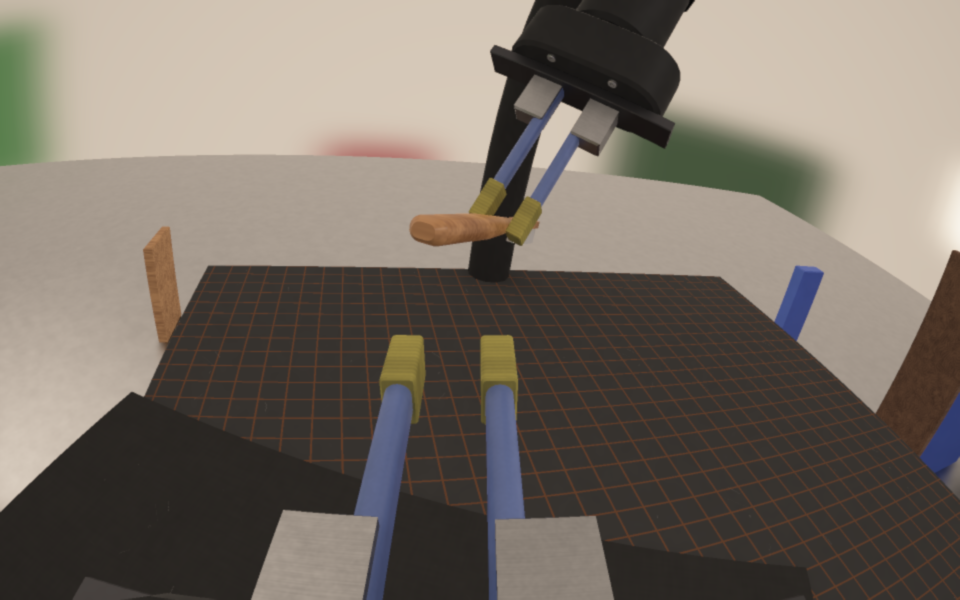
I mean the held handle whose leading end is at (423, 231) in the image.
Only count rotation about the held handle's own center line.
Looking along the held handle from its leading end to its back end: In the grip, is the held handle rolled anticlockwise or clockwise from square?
anticlockwise
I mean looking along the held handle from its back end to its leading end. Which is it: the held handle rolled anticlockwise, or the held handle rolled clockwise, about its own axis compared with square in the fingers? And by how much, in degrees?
clockwise, 12°
